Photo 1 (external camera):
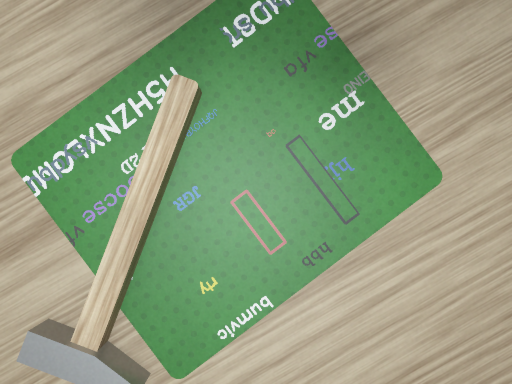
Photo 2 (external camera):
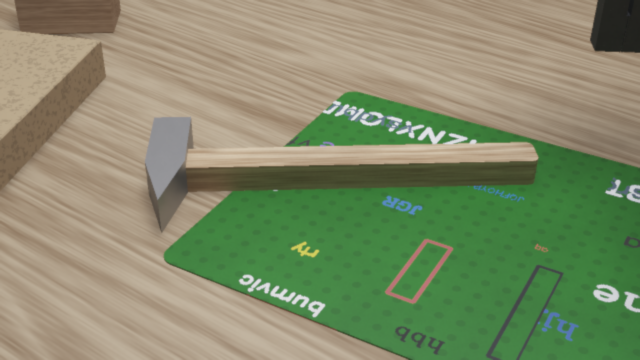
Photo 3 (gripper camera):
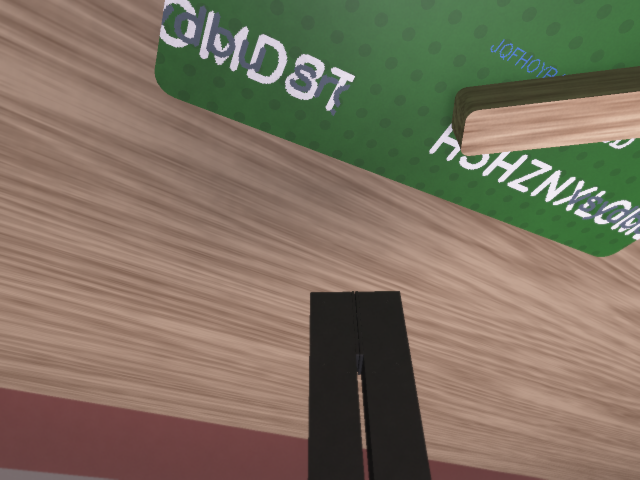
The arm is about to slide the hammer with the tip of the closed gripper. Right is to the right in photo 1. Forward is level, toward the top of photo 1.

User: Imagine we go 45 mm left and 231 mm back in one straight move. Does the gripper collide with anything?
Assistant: No
